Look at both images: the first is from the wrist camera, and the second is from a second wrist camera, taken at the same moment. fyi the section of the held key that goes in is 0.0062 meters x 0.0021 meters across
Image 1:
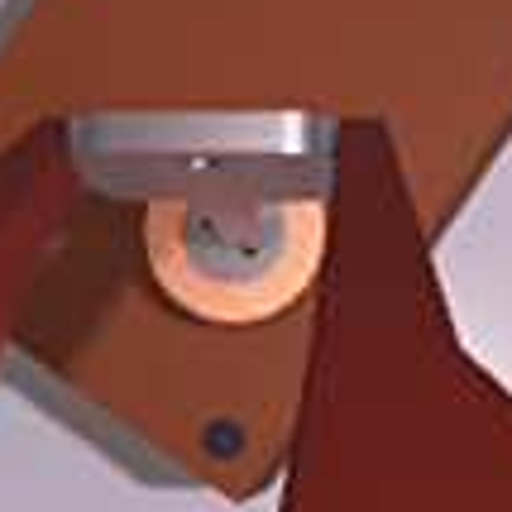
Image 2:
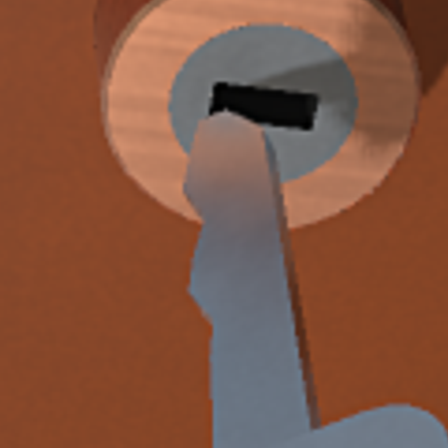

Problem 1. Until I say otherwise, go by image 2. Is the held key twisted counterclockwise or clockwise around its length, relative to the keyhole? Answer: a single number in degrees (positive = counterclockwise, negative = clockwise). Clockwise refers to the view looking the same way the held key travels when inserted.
34
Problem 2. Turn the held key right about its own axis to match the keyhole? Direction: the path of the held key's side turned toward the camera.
Yes
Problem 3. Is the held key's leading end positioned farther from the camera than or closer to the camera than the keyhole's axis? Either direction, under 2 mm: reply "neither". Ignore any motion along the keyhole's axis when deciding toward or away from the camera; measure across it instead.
neither
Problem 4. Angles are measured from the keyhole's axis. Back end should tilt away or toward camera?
toward
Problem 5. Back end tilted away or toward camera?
away
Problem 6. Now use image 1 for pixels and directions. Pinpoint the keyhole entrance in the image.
(233, 230)
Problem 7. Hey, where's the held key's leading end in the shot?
(256, 238)
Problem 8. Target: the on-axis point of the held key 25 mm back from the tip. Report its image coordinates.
(232, 196)
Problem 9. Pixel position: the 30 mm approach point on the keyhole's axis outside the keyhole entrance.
(190, 195)
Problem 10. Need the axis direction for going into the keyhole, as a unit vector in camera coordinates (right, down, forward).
[0.03, 0.16, 0.99]
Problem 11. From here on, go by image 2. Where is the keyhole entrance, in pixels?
(263, 106)
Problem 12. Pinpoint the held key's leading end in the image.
(219, 127)
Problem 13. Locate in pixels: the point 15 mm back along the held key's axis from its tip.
(241, 282)
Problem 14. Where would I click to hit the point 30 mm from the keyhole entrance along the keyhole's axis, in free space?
(319, 406)
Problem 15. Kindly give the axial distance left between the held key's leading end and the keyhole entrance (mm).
2.0
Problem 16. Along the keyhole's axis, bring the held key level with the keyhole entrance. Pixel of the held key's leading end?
(216, 110)
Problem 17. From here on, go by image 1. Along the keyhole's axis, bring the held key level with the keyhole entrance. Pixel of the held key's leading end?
(259, 240)
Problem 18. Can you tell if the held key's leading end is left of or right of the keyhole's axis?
Right
